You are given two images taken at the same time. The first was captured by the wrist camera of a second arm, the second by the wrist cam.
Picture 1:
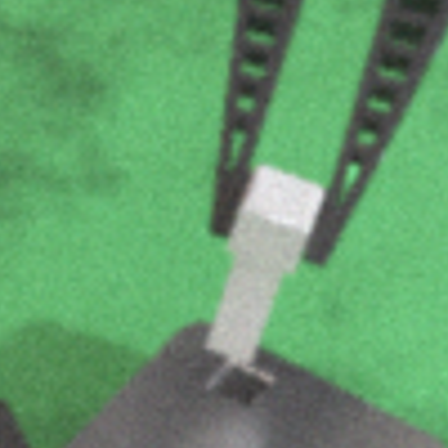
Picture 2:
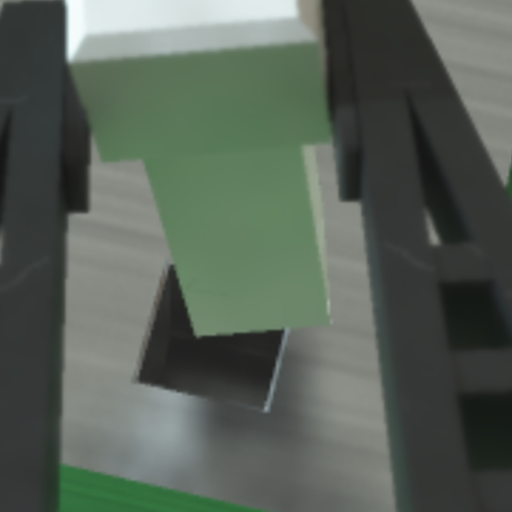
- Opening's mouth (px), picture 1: (240, 383)
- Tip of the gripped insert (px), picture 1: (234, 339)
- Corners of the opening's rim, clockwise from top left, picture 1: (232, 360), (271, 380), (248, 407), (209, 386)
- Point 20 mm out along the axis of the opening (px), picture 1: (252, 315)
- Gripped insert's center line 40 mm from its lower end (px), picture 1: (280, 203)
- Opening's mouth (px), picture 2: (216, 333)
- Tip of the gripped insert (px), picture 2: (260, 269)
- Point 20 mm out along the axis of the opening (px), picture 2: (220, 224)
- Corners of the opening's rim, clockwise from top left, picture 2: (170, 261), (294, 290), (264, 407), (137, 378)
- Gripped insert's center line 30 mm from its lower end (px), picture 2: (212, 53)
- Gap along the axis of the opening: 12 mm
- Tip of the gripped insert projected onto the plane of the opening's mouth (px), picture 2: (255, 332)
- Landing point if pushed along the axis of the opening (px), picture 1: (227, 379)
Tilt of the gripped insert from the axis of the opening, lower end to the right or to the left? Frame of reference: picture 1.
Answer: Left
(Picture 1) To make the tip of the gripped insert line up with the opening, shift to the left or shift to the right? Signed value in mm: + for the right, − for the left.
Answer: 3
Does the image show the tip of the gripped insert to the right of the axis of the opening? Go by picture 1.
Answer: No
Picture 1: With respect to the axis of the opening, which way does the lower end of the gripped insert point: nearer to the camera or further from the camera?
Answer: Further
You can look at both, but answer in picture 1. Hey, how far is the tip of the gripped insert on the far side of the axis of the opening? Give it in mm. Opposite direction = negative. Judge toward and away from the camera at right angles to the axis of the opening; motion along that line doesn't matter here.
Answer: 0
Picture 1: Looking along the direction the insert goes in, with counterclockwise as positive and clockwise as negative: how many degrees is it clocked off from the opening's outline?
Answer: 16°
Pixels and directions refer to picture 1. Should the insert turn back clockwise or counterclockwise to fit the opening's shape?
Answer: clockwise
